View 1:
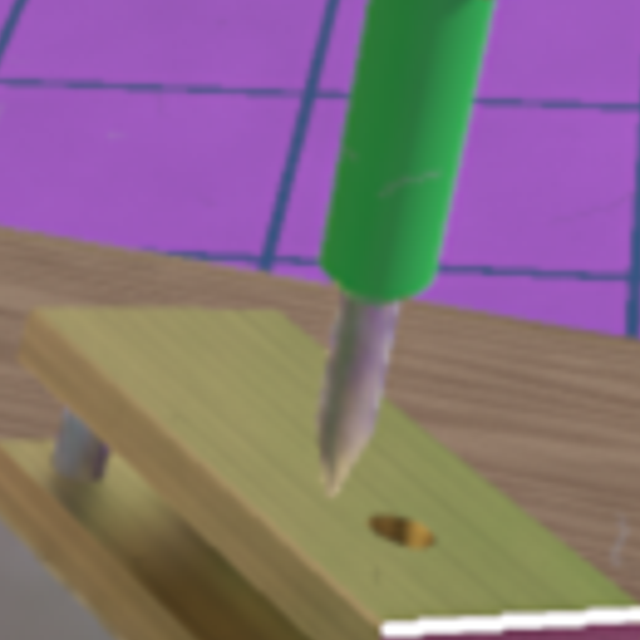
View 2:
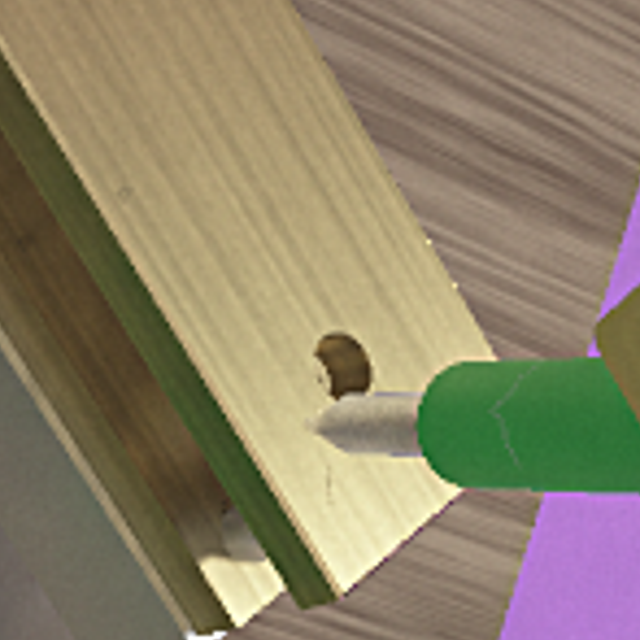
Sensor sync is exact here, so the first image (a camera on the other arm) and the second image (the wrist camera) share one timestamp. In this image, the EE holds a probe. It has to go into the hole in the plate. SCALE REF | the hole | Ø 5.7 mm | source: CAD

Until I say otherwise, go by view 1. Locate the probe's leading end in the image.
(329, 494)
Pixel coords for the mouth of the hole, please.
(401, 531)
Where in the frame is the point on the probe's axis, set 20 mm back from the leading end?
(374, 278)
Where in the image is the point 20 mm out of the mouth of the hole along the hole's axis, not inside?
(476, 302)
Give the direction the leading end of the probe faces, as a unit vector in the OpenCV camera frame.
[-0.09, 0.76, 0.65]
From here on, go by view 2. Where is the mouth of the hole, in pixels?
(343, 367)
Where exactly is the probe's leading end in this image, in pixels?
(307, 423)
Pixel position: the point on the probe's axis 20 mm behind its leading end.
(461, 424)
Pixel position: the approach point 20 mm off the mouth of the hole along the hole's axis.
(516, 304)
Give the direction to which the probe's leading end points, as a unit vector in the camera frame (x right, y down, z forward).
[-0.68, 0.00, 0.74]
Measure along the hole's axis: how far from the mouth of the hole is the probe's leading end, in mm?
4 mm
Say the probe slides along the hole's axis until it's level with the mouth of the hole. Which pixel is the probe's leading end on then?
(273, 435)
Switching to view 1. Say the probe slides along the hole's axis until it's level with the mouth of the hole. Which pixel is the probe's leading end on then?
(315, 540)
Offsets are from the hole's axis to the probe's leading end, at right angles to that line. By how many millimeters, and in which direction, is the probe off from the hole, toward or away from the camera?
7 mm toward the camera
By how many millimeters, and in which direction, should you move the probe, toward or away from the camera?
7 mm away from the camera
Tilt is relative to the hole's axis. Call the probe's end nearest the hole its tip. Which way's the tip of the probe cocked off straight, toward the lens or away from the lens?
Away
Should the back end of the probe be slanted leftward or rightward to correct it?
It should be slanted rightward.
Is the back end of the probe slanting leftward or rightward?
It slants leftward.
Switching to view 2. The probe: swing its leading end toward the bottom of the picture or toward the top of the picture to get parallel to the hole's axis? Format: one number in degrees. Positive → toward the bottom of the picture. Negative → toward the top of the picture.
10
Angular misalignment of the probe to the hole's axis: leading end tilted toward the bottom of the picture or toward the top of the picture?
up
